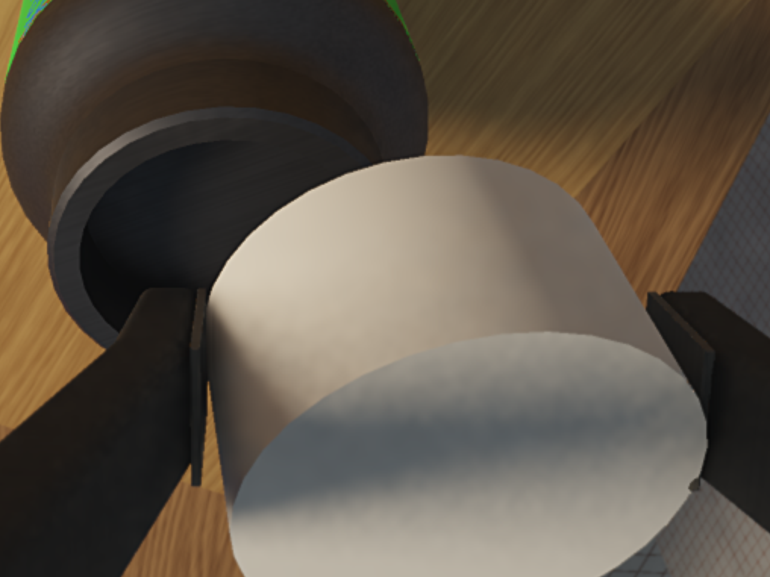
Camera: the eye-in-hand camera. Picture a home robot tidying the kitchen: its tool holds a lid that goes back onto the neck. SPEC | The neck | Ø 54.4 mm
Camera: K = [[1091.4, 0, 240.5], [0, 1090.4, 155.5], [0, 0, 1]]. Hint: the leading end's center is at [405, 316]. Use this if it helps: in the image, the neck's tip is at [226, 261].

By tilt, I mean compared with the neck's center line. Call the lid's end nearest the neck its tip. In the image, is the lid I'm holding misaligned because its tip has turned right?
No
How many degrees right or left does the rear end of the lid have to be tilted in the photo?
4° left.
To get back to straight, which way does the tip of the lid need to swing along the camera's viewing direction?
Away from the camera
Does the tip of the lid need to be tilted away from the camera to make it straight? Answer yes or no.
yes
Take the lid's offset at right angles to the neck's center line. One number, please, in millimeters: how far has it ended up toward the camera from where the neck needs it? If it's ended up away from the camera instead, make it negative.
-5.3 mm
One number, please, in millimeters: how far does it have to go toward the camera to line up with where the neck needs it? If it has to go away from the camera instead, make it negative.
+5.3 mm
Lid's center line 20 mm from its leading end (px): [443, 426]
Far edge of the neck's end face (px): [253, 378]
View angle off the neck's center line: 40 degrees
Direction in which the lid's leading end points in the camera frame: [-0.13, -0.60, 0.79]
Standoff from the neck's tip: 12.7 mm
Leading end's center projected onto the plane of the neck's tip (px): [389, 260]
